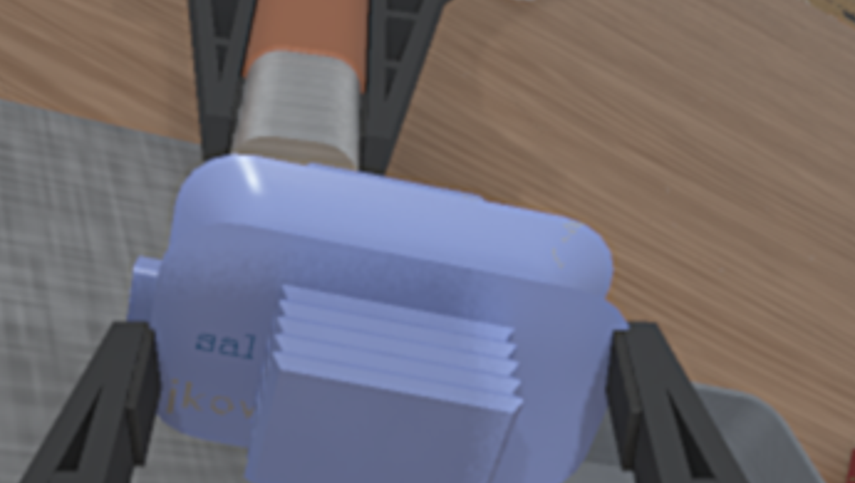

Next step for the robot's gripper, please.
Roll the grasped cover 4° counterclockwise, as seen from its back end. Shift the grasped cover 13.8 mm left and 8.3 mm away from the camera. Then push it straight on.
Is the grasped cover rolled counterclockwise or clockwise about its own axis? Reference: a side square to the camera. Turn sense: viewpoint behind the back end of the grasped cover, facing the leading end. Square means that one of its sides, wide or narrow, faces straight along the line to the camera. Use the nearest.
clockwise
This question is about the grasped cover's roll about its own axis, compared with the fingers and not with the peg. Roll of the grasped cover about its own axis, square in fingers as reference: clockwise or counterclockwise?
clockwise
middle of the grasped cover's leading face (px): x=381, y=232
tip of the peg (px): x=292, y=175
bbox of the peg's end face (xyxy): [228, 136, 356, 213]
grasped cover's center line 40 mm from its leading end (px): x=379, y=418
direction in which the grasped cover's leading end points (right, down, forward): [0.06, -0.59, 0.81]
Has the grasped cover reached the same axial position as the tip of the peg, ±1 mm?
no
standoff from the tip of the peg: 28.9 mm
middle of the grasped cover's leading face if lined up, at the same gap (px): x=280, y=275
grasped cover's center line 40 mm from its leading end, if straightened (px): x=379, y=418
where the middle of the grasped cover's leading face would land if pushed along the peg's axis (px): x=382, y=134
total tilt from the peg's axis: 0°
